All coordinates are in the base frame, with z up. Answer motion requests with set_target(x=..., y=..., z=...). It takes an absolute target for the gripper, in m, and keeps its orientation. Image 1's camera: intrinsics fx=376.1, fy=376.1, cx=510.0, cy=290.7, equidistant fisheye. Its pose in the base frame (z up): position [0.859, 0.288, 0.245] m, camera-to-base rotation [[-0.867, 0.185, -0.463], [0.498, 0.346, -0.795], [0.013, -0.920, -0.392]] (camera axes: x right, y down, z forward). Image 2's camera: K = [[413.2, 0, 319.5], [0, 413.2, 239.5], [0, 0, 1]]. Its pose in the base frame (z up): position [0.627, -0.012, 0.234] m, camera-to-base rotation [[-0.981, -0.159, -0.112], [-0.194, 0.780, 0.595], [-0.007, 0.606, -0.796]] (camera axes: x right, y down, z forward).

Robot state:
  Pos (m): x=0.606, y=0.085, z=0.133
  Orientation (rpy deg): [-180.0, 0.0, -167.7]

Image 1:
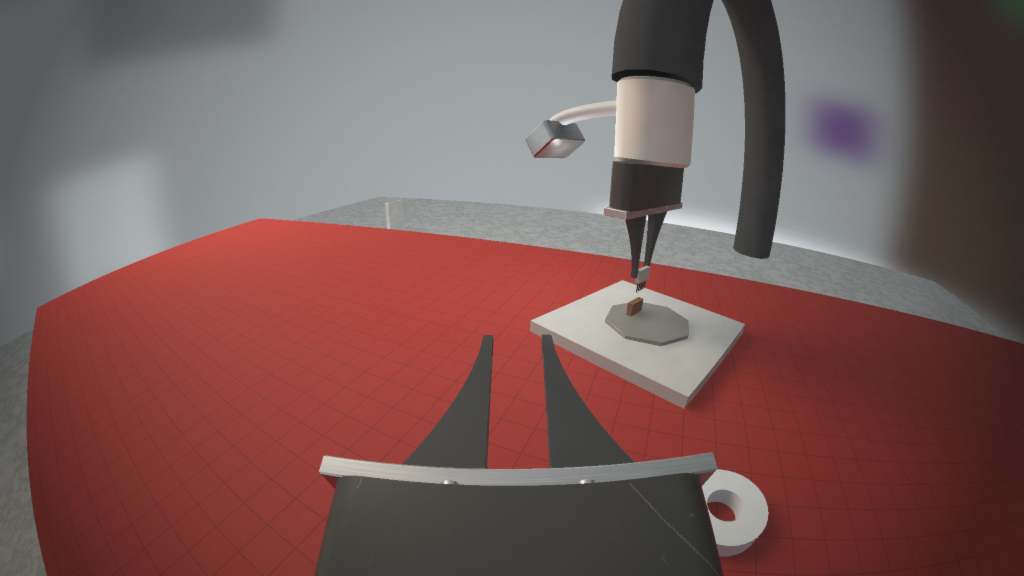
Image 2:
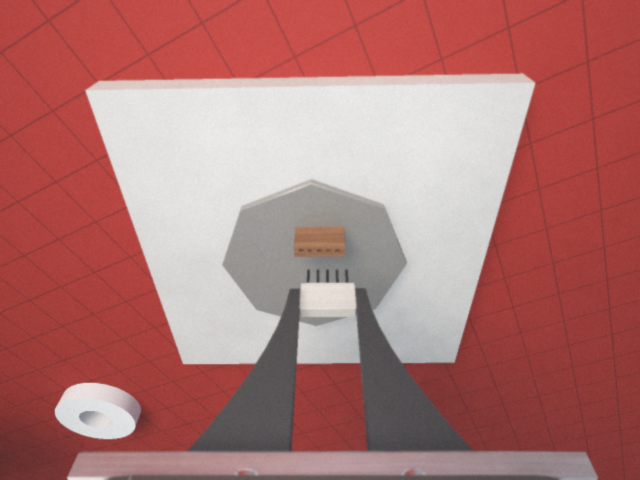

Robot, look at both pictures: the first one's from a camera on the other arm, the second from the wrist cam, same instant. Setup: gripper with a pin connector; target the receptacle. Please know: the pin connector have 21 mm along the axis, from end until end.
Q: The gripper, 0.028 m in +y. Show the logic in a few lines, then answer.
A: Now at x=0.606, y=0.085, z=0.133
Move by x=0.000, y=0.028, z=0.000
x: 0.606 + 0.000 = 0.606
y: 0.085 + 0.028 = 0.113
z: 0.133 + 0.000 = 0.133
Final answer: set_target(x=0.606, y=0.113, z=0.133)
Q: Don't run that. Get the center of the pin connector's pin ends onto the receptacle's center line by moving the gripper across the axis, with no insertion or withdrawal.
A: set_target(x=0.609, y=0.084, z=0.133)
